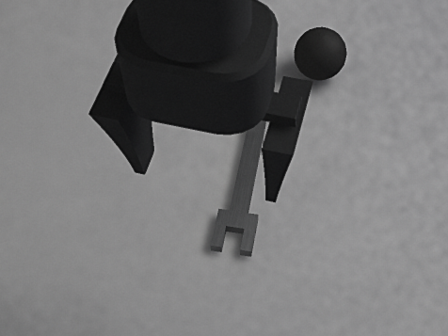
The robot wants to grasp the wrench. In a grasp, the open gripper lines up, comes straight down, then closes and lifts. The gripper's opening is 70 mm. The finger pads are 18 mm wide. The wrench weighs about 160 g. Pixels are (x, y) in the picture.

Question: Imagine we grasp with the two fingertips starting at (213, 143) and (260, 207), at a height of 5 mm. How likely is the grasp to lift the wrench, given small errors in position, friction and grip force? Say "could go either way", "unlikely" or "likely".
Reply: unlikely
